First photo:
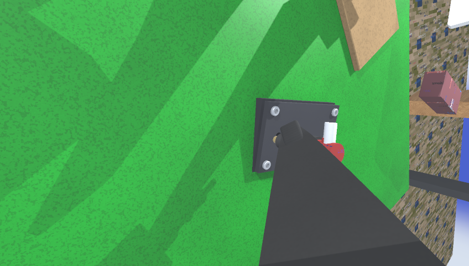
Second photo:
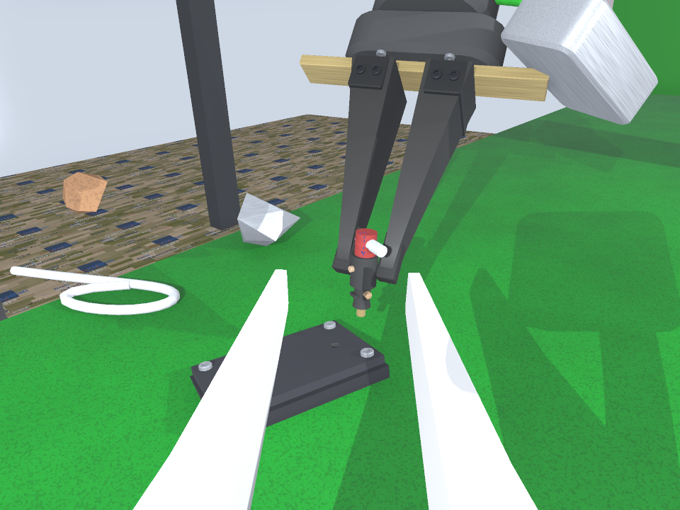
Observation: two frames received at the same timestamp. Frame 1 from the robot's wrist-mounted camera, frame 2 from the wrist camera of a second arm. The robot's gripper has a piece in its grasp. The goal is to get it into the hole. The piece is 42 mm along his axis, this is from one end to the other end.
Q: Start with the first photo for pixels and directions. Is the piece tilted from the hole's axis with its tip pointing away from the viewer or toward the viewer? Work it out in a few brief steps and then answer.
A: Tip at (275, 139)
30 mm back along its center line: (315, 149)
If it were straight, that would be at (318, 157)
The difference has a component of 4.7 px toward the viewer
At about 1.2 px/mm, that's 4.7 / 1.2 = 3.9 mm
Its rear end leans asin(3.9 / 30) = 7° that way, so its tip points away from the viewer
So: Away
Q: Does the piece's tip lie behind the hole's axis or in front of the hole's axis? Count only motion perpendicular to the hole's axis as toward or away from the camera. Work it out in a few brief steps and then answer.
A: The first photo: tip at (275, 139), hole at (278, 136)
The second photo: tip at (360, 314), hole at (335, 345)
Let g be the gap along the axis, d the offset away from the first photo's camera, and s the offset downward in the first photo
s ≈ 2.7 mm
In the first photo it looks -0.8 mm out along the axis: 0.74 g + 0.68 d - 0.01 s = -0.8
In the second photo it looks 13.7 mm across the axis (right is positive): -0.99 d - 0.12 s = 13.7
Solving: g = 12.0 mm, d = -14.2 mm
So: In front
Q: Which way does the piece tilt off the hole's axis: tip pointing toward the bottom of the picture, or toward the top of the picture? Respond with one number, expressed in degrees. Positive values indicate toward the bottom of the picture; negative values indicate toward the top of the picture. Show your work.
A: Tip at (275, 139)
30 mm back along its center line: (315, 149)
If it were straight, that would be at (318, 157)
The difference has a component of 6.2 px toward the top of the picture
At about 2.09 px/mm, that's 6.2 / 2.09 = 3.0 mm
Its rear end leans asin(3.0 / 30) = 6° that way, so its tip points toward the bottom of the picture
So: +6
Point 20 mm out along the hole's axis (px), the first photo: (301, 145)
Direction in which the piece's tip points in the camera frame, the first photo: [-0.47, -0.13, 0.87]
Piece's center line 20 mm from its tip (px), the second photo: (363, 276)
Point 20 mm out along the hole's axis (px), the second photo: (330, 306)
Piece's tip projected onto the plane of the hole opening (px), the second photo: (362, 337)
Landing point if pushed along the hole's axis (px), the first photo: (262, 134)
